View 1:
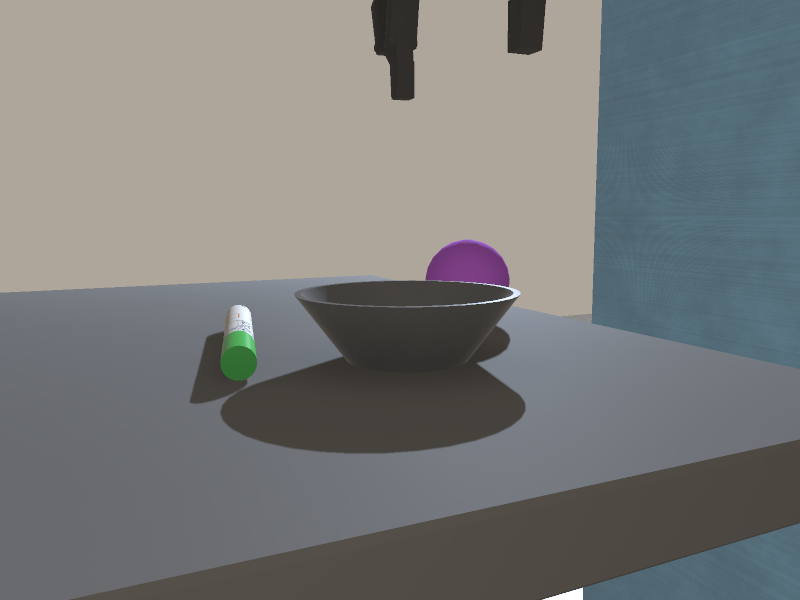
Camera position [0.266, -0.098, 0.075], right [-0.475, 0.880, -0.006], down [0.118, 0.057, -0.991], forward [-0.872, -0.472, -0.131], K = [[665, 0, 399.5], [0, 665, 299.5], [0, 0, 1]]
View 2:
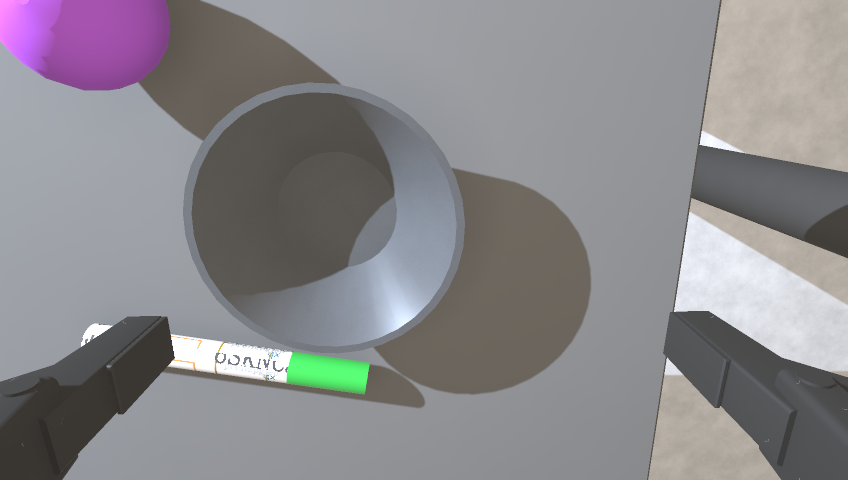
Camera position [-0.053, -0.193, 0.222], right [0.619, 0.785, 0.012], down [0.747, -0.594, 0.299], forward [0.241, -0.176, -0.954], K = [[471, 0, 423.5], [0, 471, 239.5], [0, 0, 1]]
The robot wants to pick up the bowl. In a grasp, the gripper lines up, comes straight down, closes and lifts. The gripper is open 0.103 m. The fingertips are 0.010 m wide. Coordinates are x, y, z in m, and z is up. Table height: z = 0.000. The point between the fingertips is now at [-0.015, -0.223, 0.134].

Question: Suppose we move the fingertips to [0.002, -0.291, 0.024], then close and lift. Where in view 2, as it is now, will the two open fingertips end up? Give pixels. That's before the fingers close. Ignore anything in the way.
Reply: [216, 327] and [438, 325]

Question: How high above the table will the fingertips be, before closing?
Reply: 0.024 m

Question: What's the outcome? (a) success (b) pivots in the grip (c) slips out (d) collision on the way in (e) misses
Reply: c

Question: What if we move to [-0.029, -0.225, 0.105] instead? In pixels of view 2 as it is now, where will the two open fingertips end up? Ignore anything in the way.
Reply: [181, 248] and [577, 245]

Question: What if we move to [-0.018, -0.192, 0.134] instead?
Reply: [269, 240] and [794, 236]
